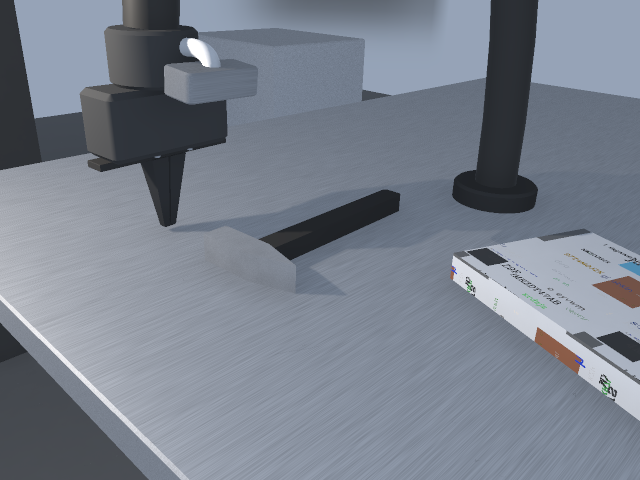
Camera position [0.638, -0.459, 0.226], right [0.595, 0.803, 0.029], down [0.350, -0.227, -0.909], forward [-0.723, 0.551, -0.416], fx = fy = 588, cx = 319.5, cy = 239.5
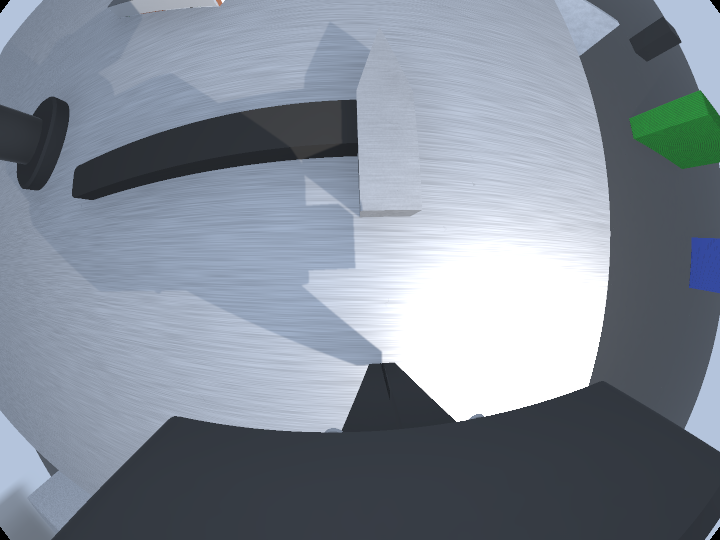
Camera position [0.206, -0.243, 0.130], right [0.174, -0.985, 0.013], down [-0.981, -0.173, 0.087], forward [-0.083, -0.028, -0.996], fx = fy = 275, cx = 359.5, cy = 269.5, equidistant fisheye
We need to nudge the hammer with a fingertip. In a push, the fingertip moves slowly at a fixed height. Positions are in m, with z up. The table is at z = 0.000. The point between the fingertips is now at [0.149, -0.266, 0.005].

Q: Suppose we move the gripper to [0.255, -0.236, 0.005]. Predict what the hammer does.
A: It slides along with almost no turn.
